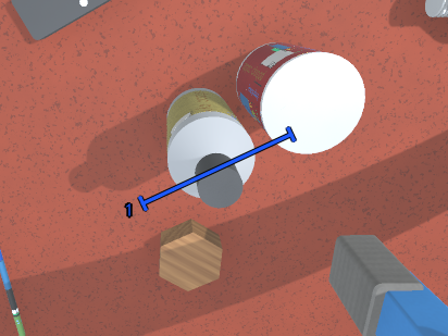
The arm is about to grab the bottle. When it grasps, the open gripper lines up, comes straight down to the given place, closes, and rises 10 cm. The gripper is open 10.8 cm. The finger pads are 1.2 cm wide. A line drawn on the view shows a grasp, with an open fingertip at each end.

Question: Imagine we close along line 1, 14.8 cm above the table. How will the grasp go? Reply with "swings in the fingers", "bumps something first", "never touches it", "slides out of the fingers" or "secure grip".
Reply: secure grip
